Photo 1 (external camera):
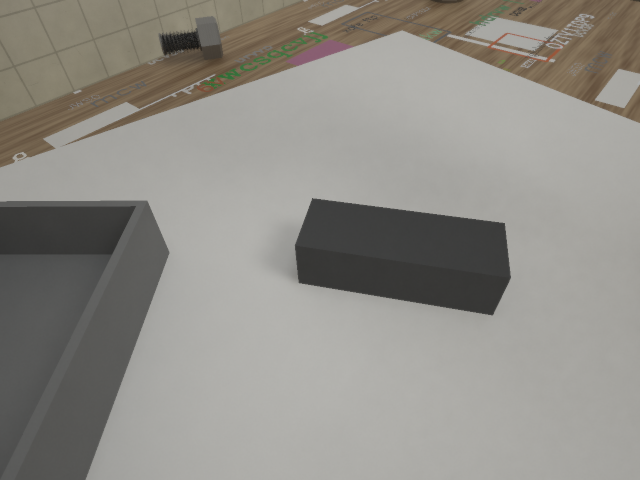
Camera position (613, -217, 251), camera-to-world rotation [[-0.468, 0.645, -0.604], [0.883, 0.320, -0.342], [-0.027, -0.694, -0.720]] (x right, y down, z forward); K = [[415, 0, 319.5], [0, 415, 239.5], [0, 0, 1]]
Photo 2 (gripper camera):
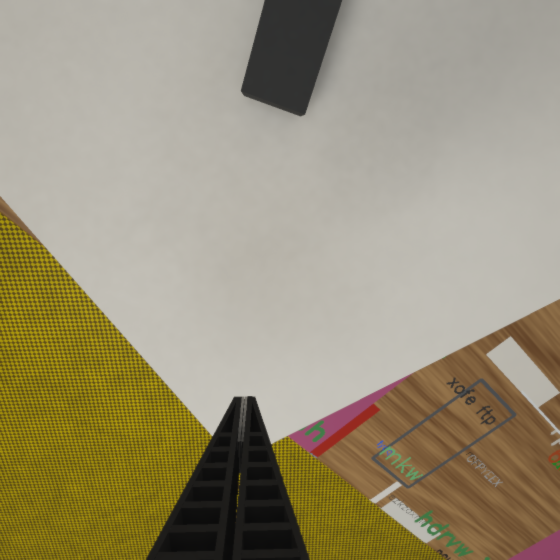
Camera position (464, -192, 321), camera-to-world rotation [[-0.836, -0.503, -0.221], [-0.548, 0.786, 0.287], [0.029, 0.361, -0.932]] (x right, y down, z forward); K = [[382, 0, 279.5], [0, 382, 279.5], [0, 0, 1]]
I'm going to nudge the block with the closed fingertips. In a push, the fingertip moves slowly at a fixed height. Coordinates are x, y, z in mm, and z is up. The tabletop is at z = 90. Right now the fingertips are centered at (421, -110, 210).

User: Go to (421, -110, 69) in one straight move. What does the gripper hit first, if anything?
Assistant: The table
